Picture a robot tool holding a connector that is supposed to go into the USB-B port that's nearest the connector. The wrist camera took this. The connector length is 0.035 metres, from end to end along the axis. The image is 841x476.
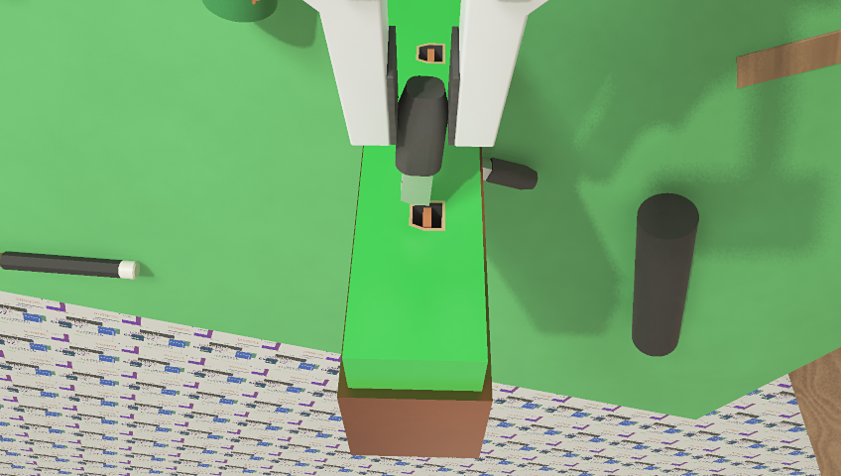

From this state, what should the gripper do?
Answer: Swing the connector's rear end 4° to the left, pivoting on its tip. Move the connector 3 mm to the right and 2 mm nearer to the camera. Then slide it straight in.
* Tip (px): (415, 193)
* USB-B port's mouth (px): (427, 215)
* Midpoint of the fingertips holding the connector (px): (422, 121)
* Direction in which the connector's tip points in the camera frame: [-0.07, 0.59, 0.81]
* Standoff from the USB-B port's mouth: 7 mm
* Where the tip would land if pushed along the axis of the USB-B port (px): (415, 209)
